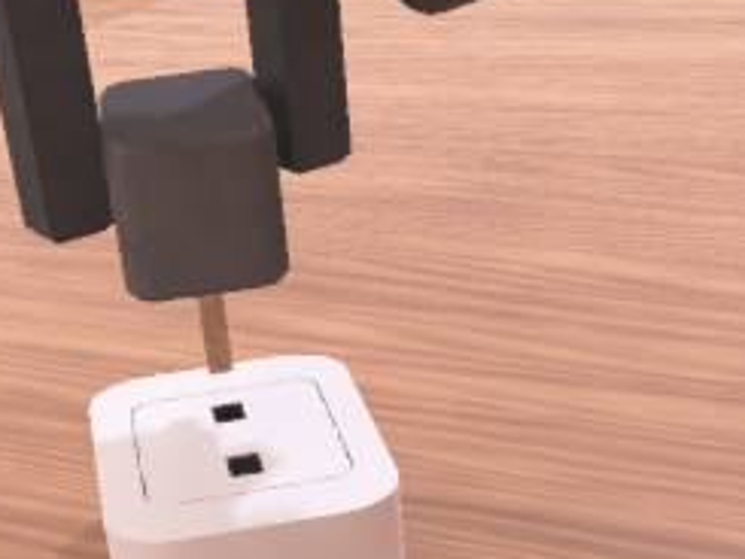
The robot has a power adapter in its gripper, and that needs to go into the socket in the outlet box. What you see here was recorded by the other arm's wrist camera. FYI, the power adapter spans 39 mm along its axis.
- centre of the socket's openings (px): (236, 437)
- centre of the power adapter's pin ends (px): (215, 342)
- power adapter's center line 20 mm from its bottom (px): (198, 224)
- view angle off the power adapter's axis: 69 degrees
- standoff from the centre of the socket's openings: 14.7 mm
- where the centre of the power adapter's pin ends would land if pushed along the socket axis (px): (226, 423)
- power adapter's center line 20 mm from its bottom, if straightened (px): (198, 224)

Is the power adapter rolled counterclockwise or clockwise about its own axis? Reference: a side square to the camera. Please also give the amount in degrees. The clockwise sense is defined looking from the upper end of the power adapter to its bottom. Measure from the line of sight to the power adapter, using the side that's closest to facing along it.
counterclockwise, 1 degree

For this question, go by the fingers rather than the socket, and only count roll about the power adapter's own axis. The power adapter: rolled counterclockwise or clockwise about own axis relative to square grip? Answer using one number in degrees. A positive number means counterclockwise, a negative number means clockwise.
-26

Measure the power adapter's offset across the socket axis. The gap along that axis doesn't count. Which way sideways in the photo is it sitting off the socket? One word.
left

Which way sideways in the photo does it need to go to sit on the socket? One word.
right

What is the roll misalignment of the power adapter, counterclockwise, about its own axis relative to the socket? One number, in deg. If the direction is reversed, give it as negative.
-3

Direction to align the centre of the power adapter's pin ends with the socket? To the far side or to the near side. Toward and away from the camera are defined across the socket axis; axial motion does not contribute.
near side
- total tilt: 0 degrees
